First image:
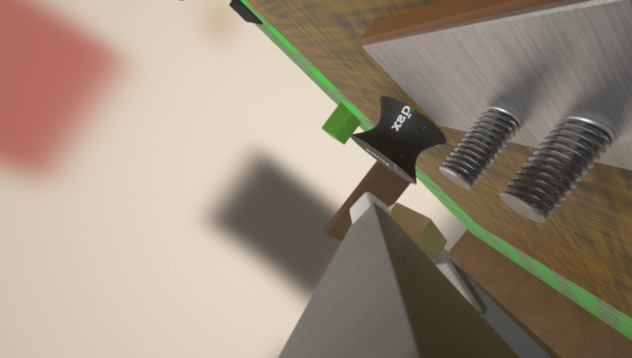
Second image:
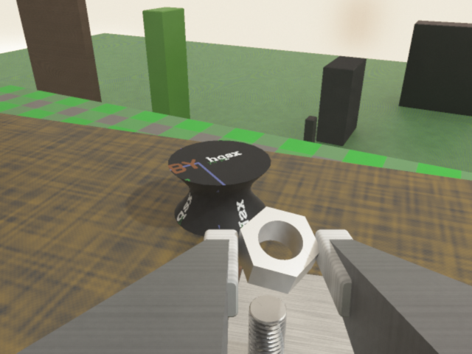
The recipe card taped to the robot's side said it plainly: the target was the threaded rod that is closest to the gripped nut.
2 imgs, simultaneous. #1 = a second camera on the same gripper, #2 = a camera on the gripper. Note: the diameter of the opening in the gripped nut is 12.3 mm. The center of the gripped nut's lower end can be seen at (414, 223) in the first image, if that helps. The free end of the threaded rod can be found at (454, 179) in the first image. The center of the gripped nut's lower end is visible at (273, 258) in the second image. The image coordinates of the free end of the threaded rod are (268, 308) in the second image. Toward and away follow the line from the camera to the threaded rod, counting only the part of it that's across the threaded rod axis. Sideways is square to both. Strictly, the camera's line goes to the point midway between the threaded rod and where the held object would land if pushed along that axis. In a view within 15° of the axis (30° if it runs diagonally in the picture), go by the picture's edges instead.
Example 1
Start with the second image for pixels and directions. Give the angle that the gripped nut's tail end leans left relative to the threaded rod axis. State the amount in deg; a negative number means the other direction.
-10

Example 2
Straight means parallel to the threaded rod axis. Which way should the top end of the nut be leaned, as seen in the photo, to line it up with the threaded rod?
Left

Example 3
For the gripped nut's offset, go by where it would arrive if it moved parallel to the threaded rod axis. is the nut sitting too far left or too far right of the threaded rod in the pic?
too far right

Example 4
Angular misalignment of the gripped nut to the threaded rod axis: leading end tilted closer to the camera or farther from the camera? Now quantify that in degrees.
20° farther

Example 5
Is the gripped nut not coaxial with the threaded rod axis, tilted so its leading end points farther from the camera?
yes
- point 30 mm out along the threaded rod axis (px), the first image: (395, 252)
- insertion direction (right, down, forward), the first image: [0.60, -0.79, -0.08]
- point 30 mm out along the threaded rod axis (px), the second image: (272, 227)
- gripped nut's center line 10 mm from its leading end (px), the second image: (280, 240)
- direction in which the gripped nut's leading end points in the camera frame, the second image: [-0.13, 0.65, 0.75]
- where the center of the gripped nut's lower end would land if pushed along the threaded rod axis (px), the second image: (270, 307)
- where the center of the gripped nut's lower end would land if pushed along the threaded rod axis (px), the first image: (451, 177)

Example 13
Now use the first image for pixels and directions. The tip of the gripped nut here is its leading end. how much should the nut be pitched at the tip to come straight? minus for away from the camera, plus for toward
+22°
